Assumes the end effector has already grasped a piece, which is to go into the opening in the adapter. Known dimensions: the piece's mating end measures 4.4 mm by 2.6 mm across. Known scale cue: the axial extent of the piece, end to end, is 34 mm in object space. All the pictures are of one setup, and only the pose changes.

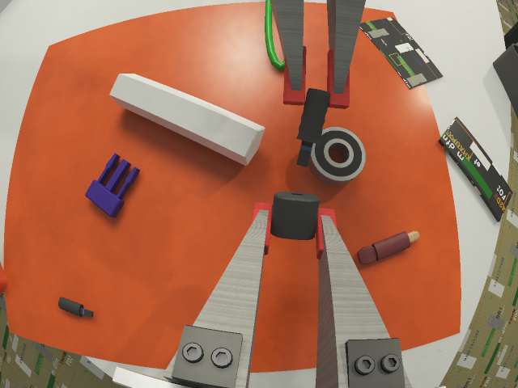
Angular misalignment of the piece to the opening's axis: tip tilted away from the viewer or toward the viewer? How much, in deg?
away, 3°
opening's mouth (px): [297, 194]

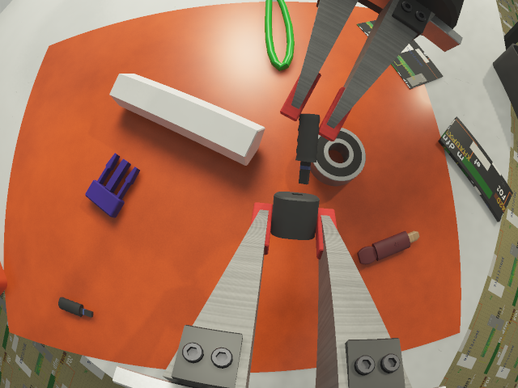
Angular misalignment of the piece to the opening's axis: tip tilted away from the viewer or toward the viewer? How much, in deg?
0°
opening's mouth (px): [297, 194]

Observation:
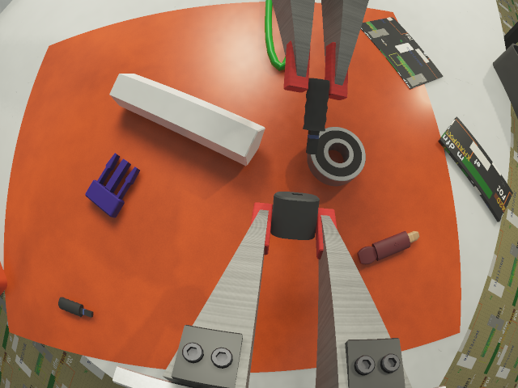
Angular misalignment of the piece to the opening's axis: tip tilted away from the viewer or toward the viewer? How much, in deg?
away, 10°
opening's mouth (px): [297, 194]

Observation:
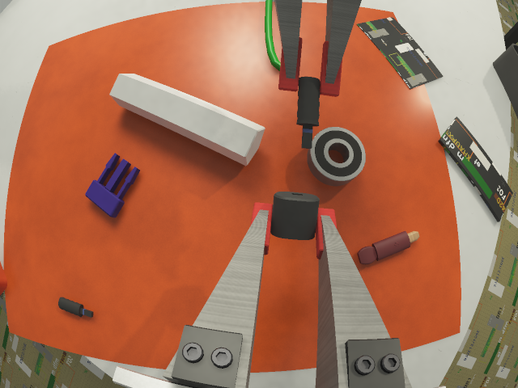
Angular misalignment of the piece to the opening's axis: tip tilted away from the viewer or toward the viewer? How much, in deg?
toward, 6°
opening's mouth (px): [297, 194]

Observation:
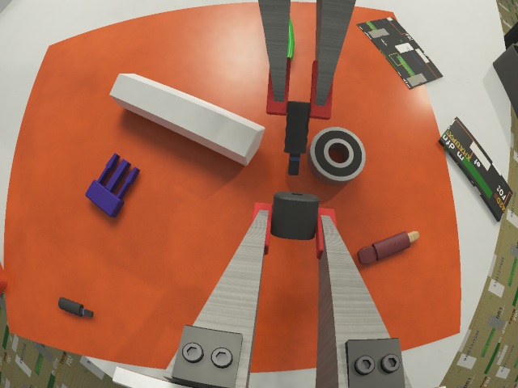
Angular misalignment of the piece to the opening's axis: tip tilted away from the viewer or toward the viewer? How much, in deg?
away, 13°
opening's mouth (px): [297, 194]

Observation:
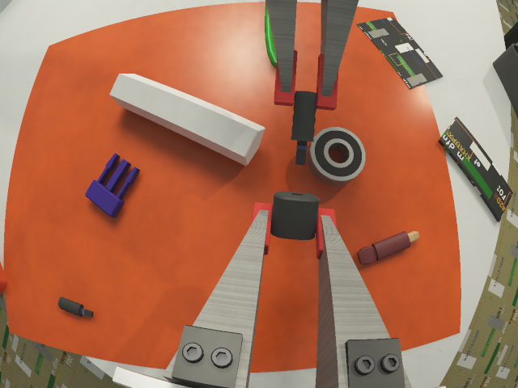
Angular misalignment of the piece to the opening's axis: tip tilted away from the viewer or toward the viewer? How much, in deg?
0°
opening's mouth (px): [297, 194]

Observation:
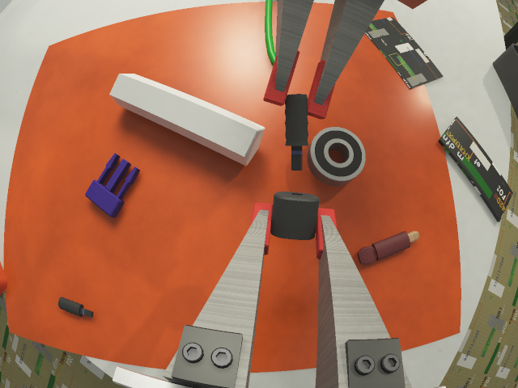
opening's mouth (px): [297, 194]

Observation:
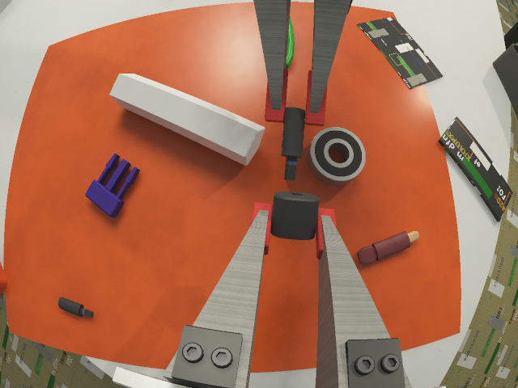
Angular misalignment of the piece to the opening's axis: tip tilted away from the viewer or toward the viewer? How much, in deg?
toward, 10°
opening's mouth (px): [297, 194]
